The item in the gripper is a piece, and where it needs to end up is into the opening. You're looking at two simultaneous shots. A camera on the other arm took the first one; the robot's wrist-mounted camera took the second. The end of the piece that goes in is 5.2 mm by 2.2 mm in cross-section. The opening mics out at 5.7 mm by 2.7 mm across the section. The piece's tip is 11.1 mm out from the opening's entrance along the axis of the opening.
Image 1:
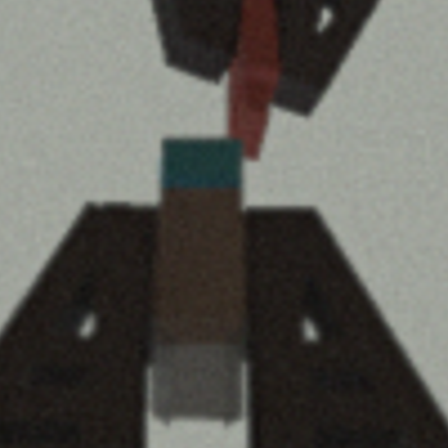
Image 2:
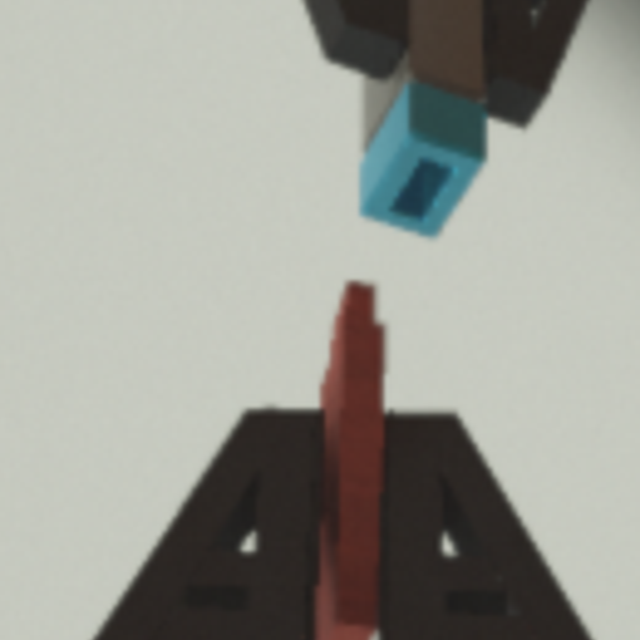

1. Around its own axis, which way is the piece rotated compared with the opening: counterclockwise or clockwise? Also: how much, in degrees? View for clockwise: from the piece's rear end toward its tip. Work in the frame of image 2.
11 deg counterclockwise
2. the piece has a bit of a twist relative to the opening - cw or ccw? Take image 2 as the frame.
ccw
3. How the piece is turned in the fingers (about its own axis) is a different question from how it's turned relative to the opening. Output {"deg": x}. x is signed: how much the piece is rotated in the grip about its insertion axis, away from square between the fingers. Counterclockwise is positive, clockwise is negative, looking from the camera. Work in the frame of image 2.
{"deg": -11}
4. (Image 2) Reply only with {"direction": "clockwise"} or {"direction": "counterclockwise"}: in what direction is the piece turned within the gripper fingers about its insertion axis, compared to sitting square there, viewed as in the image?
{"direction": "clockwise"}
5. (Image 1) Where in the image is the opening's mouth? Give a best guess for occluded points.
(201, 184)
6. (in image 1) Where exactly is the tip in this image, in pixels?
(252, 136)
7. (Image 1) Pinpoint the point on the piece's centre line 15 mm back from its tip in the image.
(250, 46)
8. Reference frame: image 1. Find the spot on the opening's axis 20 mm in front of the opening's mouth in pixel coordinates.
(204, 54)
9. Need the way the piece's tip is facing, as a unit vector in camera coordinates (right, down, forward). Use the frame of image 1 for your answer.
[-0.02, 0.54, -0.84]
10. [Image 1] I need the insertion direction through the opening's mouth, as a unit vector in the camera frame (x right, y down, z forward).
[-0.02, 0.54, -0.84]
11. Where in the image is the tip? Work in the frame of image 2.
(353, 305)
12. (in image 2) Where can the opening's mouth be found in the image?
(422, 190)
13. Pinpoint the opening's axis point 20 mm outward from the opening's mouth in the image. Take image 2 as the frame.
(424, 393)
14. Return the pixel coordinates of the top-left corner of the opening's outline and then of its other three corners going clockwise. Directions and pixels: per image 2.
(422, 159), (455, 170), (423, 220), (390, 210)
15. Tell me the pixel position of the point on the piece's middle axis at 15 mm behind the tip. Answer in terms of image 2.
(350, 470)
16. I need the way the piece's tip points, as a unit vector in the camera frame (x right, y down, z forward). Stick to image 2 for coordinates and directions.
[0.00, -0.73, 0.68]
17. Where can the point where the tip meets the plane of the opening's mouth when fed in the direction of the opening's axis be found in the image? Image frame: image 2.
(356, 196)
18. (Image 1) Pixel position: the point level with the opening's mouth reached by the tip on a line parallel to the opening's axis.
(254, 212)
